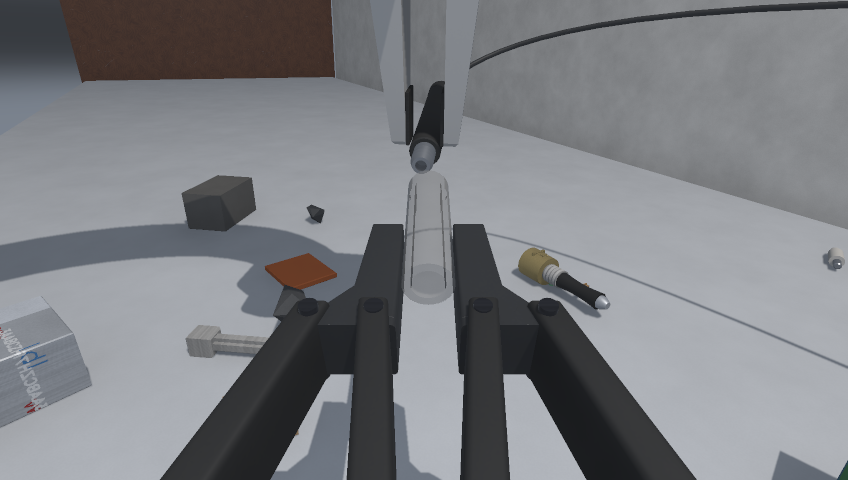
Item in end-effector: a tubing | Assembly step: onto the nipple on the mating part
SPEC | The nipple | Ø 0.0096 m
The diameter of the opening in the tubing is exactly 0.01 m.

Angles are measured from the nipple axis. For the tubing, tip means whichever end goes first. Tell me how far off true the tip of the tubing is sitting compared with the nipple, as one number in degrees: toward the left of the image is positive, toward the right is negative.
6°
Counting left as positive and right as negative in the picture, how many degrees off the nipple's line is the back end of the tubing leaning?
-6°
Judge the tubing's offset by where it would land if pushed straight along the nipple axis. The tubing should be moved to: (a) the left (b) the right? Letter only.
a
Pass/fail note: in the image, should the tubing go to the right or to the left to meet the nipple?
To the left
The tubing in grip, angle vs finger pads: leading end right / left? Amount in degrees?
0°
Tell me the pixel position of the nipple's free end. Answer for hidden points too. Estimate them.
(420,165)
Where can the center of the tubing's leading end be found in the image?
(428,188)
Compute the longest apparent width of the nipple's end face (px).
18 px
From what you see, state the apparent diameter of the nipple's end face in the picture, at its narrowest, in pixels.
16 px
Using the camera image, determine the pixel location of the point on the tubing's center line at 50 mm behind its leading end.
(428,274)
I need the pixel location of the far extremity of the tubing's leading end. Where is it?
(423,204)
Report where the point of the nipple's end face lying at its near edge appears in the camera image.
(422,157)
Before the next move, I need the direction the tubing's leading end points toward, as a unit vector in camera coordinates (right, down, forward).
[0.00, -0.58, 0.81]
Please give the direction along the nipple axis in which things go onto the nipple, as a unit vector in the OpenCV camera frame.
[0.11, -0.57, 0.81]
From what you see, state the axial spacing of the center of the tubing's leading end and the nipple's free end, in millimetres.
17.4 mm
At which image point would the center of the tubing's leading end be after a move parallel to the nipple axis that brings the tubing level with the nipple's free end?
(433,167)
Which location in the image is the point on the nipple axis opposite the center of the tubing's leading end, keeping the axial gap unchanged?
(415,186)
